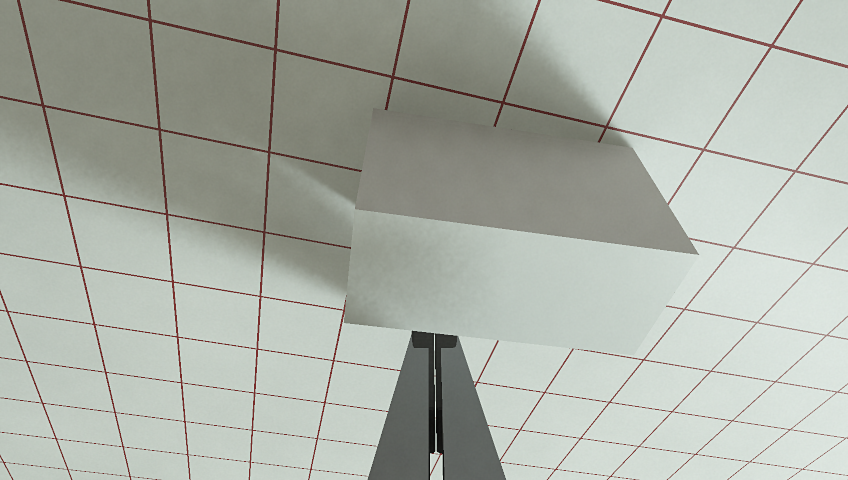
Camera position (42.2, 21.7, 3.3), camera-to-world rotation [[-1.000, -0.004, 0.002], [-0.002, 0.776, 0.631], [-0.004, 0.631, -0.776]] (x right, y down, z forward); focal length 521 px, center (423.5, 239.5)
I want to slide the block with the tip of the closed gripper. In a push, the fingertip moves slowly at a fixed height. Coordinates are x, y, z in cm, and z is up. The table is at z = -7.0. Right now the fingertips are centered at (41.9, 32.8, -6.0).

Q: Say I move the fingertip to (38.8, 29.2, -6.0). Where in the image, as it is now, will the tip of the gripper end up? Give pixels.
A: (575, 235)

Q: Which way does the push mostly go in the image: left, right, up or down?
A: right

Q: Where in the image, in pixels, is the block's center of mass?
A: (499, 228)

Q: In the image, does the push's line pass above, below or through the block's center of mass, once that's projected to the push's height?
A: Below it

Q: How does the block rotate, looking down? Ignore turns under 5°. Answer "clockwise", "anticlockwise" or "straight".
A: anticlockwise
